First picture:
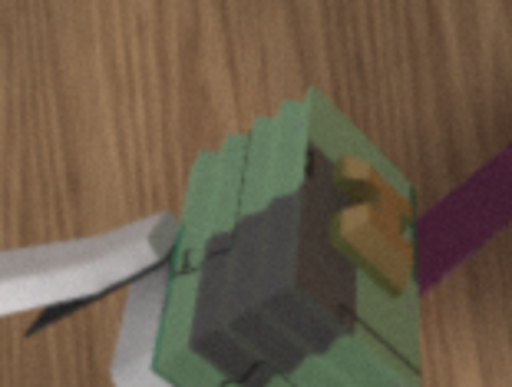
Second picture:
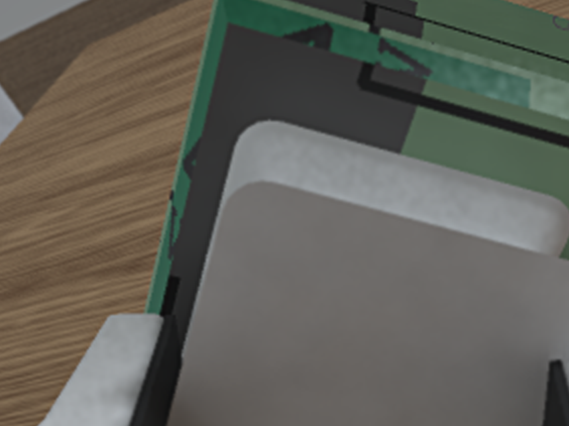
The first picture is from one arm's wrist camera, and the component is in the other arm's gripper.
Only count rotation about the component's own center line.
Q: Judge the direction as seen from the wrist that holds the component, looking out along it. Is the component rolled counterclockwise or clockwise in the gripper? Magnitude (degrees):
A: 18.9° clockwise
